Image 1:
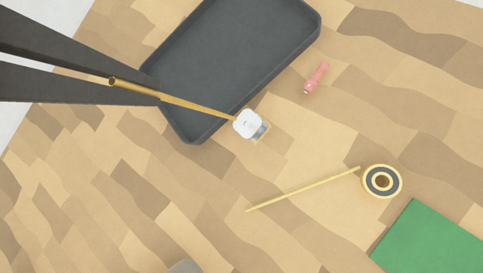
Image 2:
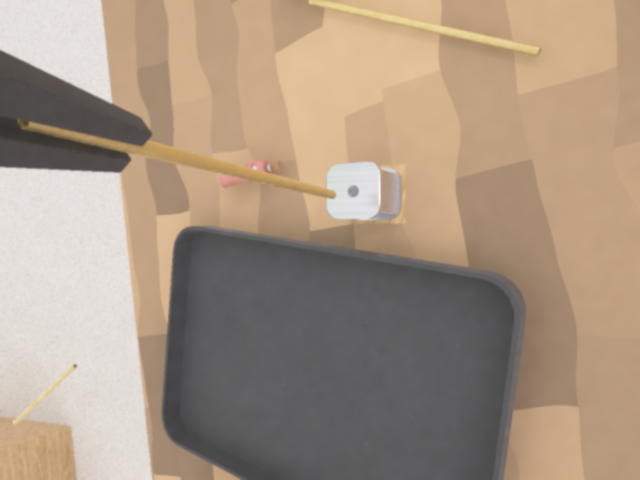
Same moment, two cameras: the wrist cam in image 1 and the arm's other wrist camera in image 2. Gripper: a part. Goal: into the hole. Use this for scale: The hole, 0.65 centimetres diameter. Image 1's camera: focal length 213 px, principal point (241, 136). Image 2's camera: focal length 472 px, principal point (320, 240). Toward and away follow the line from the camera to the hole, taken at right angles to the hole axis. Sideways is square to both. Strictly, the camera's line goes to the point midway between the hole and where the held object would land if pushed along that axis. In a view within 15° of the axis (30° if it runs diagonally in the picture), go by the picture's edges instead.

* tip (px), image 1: (235, 118)
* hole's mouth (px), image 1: (246, 123)
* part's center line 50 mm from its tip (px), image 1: (212, 112)
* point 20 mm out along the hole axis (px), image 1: (240, 120)
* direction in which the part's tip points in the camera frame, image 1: [0.34, 0.03, 0.94]
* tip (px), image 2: (332, 194)
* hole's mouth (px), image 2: (353, 191)
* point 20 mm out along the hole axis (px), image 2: (335, 188)
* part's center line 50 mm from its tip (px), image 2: (275, 180)
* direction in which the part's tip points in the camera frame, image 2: [0.44, 0.02, 0.90]
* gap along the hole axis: 0.0260 m
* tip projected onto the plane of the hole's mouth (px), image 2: (355, 197)
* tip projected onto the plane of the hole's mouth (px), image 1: (243, 122)
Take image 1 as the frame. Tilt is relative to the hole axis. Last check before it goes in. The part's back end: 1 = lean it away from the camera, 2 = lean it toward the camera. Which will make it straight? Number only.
1
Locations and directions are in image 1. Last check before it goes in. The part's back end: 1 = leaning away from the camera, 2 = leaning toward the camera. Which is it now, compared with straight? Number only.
2
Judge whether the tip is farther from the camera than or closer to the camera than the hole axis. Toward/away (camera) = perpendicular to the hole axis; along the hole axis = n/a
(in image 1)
farther
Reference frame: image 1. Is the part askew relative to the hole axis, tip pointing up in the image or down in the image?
up
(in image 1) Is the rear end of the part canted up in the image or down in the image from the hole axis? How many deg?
down, 3 degrees
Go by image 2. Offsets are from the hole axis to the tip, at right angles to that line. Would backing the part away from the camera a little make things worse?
No
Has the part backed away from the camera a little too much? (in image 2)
No
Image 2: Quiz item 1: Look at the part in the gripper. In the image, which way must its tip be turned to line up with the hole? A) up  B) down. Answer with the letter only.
A
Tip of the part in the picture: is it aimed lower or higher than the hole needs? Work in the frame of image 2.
lower
